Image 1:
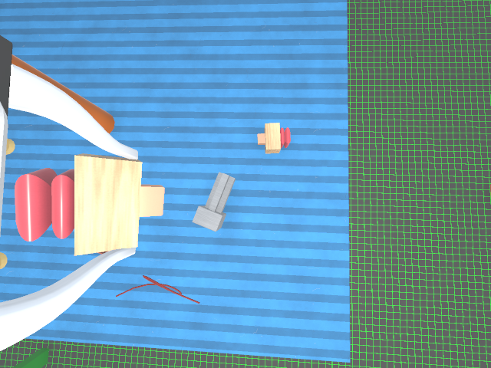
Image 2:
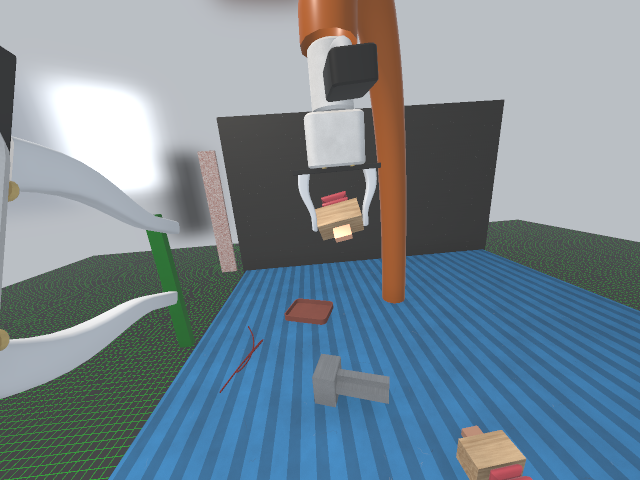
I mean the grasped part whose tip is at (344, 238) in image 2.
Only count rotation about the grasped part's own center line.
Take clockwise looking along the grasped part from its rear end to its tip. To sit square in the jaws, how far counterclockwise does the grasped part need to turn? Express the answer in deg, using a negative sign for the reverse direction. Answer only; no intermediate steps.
14
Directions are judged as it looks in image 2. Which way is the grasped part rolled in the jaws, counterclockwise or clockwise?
Counterclockwise
